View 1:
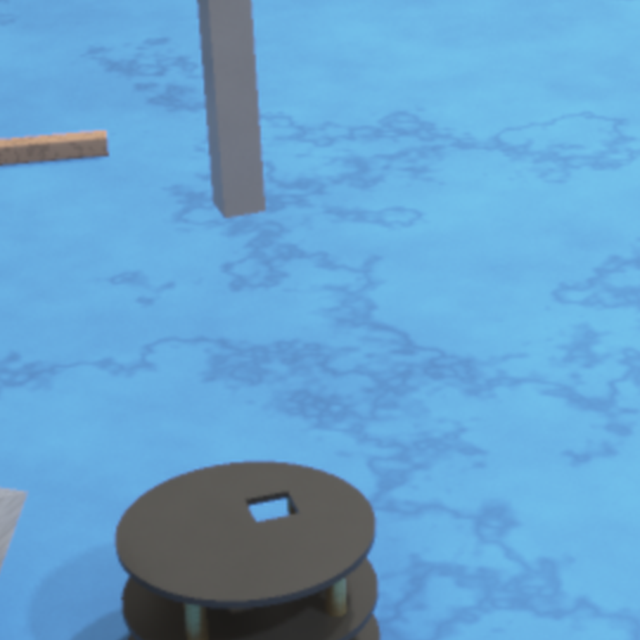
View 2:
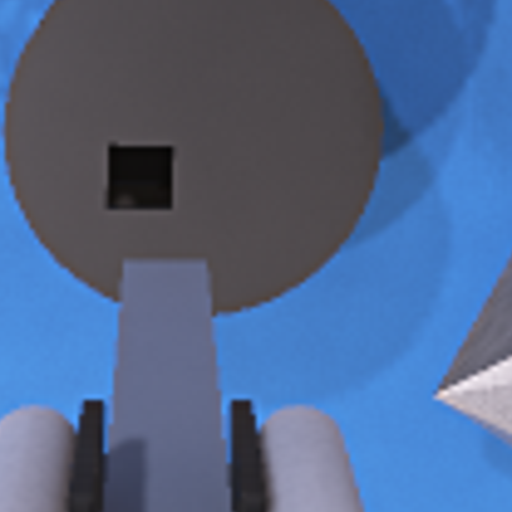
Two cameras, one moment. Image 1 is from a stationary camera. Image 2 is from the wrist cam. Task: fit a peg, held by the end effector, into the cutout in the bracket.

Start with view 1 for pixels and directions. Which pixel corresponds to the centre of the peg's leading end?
(239, 207)
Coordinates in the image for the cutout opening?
(272, 506)
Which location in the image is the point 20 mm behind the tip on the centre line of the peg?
(233, 124)
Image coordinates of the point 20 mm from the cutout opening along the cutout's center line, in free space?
(267, 435)
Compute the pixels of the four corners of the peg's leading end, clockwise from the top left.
(212, 203), (253, 196), (265, 211), (224, 218)
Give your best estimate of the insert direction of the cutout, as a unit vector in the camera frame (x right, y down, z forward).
[0.02, 0.89, 0.46]
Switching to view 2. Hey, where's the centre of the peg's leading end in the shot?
(165, 301)
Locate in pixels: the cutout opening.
(140, 177)
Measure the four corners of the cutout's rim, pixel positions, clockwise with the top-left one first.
(108, 144), (174, 147), (171, 210), (106, 208)
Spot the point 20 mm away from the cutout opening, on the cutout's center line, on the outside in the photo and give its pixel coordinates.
(138, 205)
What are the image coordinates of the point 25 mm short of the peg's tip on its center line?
(165, 375)
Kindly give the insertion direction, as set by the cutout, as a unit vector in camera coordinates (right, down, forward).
[0.00, -0.31, 0.95]
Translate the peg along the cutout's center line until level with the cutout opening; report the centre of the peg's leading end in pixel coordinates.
(165, 157)
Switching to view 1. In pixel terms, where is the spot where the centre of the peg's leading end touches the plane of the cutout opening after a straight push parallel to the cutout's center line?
(260, 516)
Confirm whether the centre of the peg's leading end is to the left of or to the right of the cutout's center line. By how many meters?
0.0031 m left
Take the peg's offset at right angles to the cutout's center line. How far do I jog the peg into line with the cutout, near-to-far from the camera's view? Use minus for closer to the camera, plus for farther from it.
+4.5 mm
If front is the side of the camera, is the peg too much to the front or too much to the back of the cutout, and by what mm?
Too much to the front, 4.5 mm.
